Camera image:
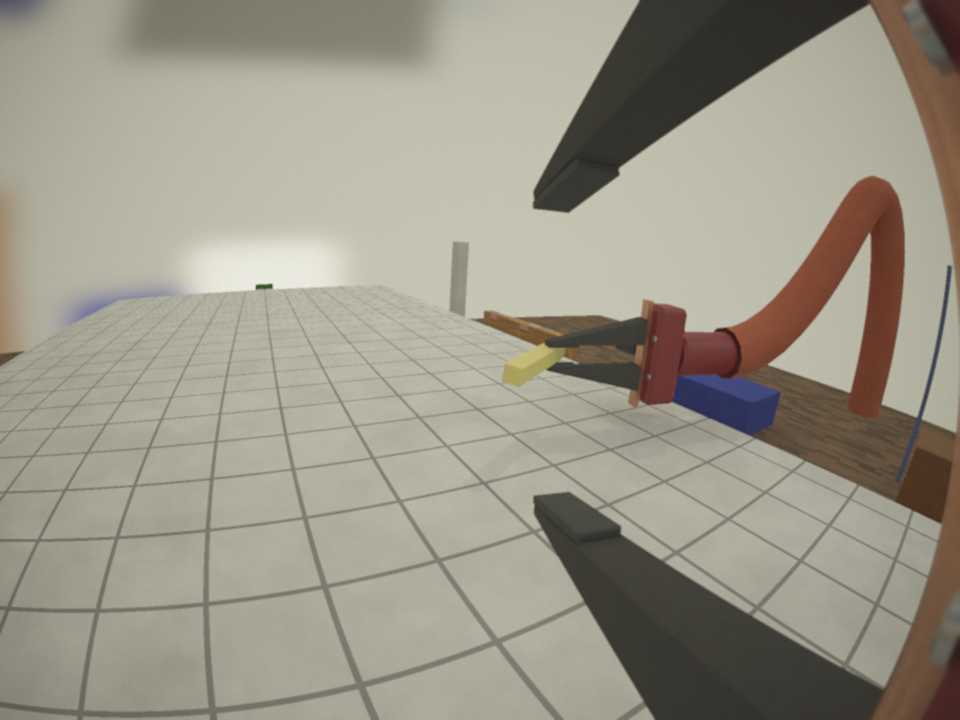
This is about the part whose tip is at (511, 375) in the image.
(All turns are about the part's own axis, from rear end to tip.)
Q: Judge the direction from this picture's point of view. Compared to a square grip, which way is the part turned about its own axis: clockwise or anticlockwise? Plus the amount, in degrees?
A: 7° clockwise
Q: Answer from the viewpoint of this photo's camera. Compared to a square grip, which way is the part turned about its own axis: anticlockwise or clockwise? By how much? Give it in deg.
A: 7° clockwise
